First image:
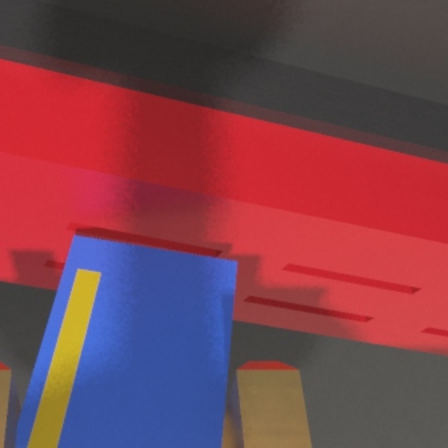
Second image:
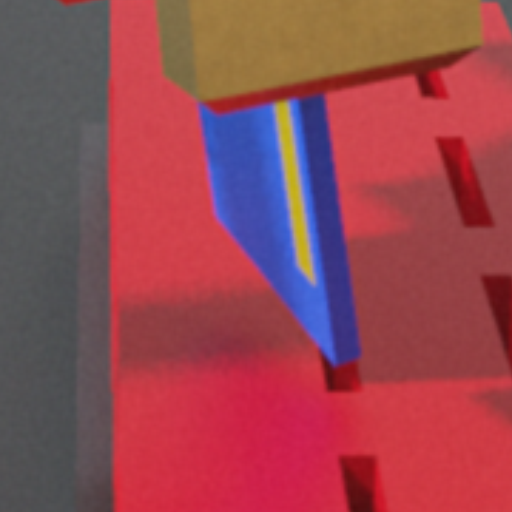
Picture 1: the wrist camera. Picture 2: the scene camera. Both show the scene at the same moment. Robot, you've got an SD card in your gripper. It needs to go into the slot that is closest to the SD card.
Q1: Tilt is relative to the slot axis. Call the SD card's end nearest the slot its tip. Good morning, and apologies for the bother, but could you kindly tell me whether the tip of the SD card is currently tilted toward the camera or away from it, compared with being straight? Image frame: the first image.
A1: Away

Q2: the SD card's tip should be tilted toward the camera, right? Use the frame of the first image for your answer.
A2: yes

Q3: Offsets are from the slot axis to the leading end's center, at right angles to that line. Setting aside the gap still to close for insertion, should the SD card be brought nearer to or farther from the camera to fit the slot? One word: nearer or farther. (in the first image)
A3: farther

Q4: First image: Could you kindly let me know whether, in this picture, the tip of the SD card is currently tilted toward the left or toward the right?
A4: The tip is tilted toward the right.

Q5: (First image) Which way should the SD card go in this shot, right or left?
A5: It should go left.

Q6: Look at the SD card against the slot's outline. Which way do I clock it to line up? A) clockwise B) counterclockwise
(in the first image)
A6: A

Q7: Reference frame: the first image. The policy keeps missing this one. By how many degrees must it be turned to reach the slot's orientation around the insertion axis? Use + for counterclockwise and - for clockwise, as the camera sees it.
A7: -18.7°

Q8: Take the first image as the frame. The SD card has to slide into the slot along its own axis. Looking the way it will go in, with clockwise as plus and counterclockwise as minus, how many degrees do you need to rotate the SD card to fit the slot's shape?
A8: +18.7°
